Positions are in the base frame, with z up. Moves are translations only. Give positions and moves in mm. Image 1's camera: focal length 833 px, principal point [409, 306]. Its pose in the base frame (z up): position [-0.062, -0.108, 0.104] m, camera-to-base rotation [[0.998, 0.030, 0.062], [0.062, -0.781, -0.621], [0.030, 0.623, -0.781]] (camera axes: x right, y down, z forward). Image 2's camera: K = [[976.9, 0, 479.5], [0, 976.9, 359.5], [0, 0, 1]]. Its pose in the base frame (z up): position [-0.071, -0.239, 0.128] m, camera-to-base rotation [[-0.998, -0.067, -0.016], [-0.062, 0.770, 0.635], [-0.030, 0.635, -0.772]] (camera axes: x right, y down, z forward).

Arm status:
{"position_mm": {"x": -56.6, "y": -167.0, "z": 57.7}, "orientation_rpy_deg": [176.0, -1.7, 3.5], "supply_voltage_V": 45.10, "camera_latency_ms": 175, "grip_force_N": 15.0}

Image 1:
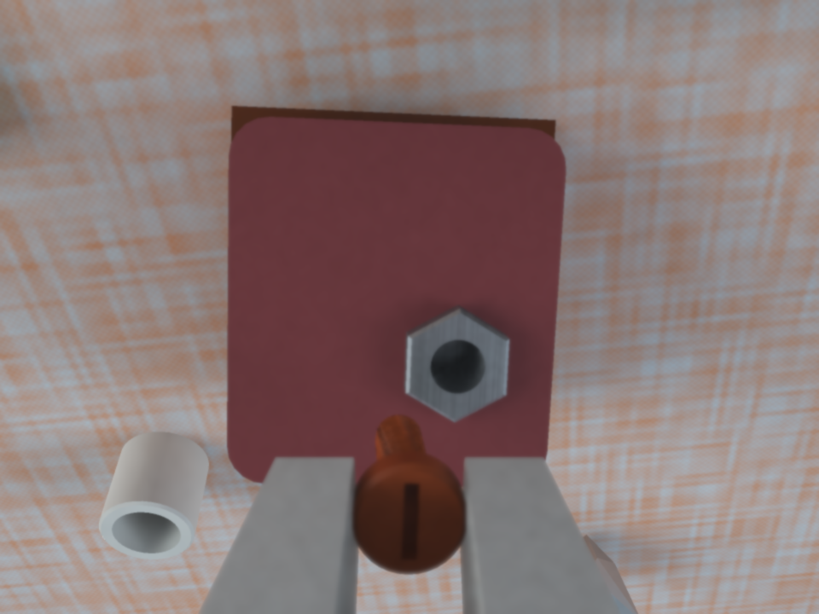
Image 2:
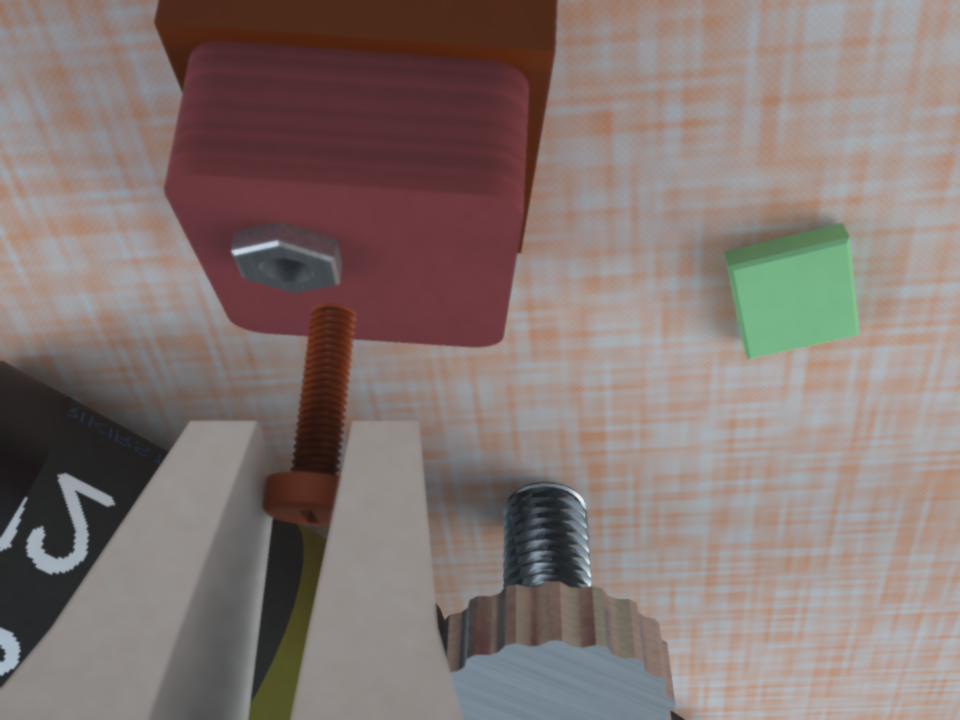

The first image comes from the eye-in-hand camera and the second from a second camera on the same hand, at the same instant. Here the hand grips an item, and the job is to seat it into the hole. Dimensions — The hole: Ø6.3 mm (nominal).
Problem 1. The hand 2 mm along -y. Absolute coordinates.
{"x": -56.6, "y": -169.0, "z": 57.7}
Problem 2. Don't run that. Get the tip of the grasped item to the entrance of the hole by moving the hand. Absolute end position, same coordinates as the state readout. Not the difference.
{"x": -49.6, "y": -165.4, "z": 48.3}
